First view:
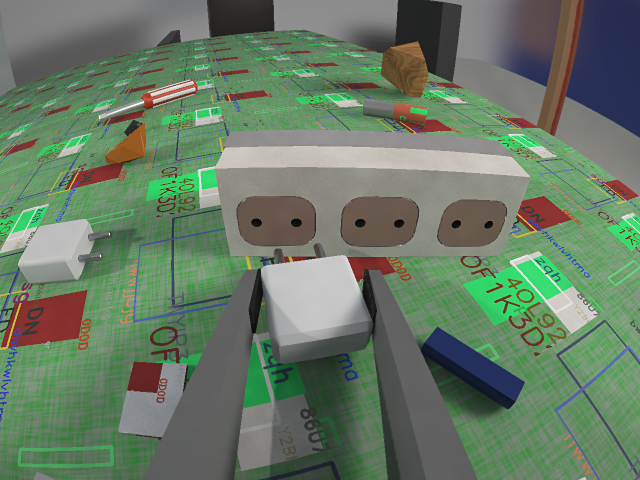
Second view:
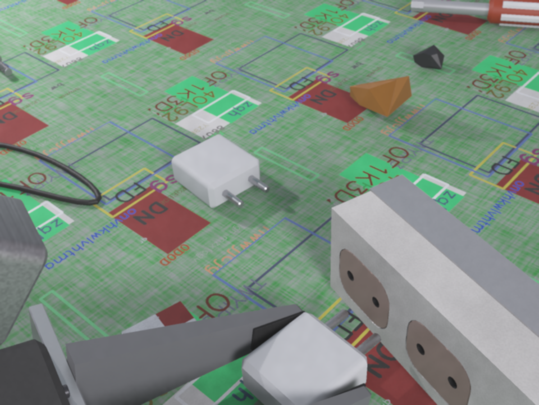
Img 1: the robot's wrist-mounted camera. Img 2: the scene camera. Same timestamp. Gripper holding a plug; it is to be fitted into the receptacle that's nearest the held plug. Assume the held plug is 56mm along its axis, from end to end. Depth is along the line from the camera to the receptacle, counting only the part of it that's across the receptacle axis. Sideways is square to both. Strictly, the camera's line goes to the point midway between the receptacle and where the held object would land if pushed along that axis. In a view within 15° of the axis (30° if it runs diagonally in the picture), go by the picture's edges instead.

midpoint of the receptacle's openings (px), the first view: [276, 222]
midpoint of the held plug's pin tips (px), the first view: [297, 248]
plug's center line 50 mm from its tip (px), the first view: [320, 335]
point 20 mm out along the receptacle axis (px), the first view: [272, 250]
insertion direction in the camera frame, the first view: [0.02, -0.63, 0.78]
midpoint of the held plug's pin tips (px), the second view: [361, 324]
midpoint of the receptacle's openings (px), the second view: [362, 288]
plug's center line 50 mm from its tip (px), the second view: [279, 391]
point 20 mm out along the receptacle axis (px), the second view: [325, 306]
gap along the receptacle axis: 7.7 mm
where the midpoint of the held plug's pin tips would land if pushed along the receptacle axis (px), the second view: [375, 317]
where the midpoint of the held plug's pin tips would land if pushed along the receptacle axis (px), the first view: [298, 238]

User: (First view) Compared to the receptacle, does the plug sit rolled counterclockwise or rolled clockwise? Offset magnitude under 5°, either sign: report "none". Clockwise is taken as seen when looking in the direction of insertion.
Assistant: none

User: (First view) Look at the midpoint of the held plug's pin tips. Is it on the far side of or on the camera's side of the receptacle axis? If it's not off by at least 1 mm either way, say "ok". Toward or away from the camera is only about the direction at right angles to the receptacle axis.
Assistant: far side

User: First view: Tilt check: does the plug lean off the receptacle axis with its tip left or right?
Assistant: left

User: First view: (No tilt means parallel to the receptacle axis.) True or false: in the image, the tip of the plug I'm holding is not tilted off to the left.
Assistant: False
